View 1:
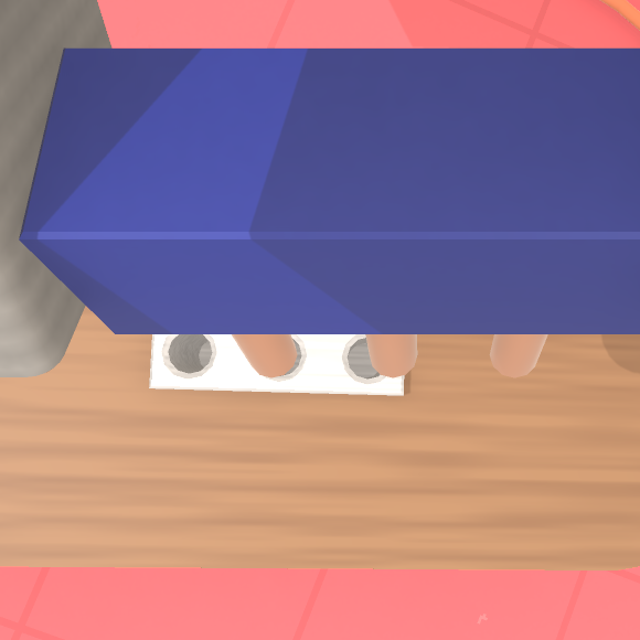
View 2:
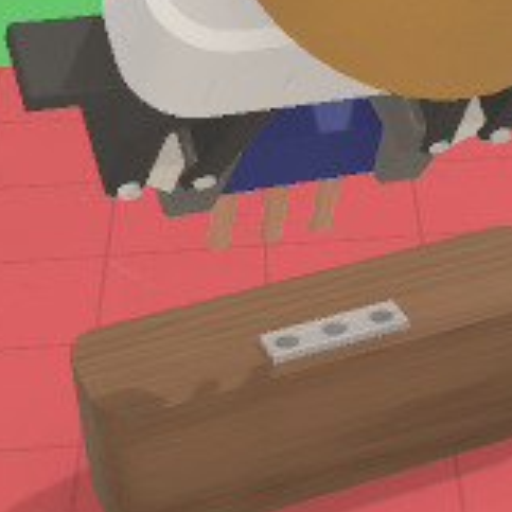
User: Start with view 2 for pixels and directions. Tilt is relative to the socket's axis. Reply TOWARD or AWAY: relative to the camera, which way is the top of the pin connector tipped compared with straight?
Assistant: TOWARD
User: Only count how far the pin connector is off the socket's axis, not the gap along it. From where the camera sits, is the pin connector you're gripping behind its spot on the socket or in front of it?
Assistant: In front
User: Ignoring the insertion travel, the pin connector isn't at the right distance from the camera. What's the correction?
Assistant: Move it farther from the camera.
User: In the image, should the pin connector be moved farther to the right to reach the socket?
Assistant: Yes
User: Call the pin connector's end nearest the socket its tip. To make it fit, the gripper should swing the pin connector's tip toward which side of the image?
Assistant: Right
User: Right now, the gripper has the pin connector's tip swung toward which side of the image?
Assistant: Left
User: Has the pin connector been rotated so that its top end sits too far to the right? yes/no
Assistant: yes
